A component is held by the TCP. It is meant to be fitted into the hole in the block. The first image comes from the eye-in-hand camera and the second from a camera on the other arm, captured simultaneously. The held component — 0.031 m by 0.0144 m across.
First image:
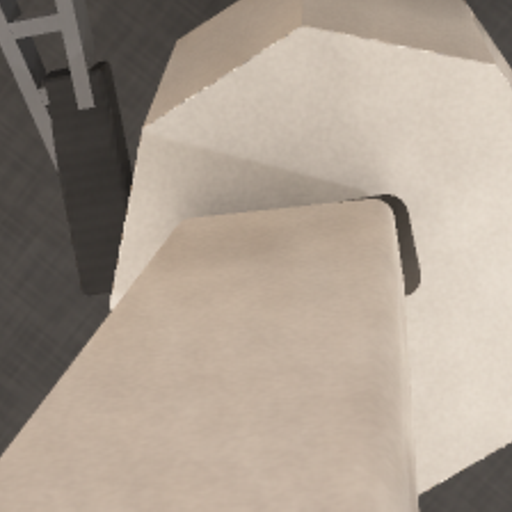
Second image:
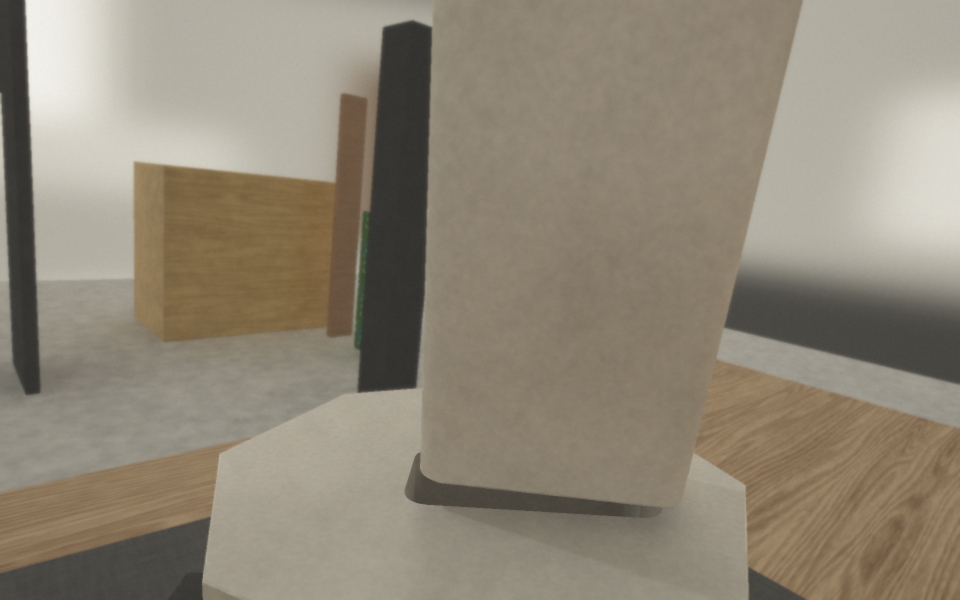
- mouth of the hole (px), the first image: (303, 260)
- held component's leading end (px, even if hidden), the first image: (287, 259)
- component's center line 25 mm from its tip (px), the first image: (272, 307)
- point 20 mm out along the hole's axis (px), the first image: (303, 326)
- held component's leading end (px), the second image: (547, 462)
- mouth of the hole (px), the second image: (530, 479)
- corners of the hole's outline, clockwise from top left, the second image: (417, 447), (637, 460), (668, 519), (400, 503)
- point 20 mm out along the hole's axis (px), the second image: (540, 331)
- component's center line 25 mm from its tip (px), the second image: (571, 276)
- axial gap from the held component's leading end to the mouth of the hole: 3.5 mm
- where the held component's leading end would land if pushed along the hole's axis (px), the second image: (545, 488)
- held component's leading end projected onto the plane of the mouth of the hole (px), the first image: (287, 249)
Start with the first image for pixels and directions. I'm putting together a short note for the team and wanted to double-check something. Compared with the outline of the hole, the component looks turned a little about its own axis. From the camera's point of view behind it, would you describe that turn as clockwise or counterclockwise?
Clockwise
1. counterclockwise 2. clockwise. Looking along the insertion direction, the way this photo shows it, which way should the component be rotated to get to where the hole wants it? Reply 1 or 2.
1
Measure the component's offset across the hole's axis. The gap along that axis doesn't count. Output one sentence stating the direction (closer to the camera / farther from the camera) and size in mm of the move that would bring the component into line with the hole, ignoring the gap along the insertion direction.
Move it 1.5 mm farther from the camera.
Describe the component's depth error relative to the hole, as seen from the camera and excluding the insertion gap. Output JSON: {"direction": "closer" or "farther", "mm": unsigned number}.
{"direction": "closer", "mm": 1.5}
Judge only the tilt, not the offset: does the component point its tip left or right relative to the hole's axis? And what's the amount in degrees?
right, 3°
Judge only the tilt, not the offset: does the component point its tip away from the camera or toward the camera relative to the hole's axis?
away
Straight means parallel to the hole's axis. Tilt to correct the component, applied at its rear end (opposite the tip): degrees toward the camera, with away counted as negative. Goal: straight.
-11°
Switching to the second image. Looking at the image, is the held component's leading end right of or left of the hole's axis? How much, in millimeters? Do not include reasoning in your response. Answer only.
right, 2.1 mm
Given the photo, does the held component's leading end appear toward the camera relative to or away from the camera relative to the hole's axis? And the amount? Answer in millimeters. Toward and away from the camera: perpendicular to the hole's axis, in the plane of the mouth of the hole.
toward, 1.7 mm
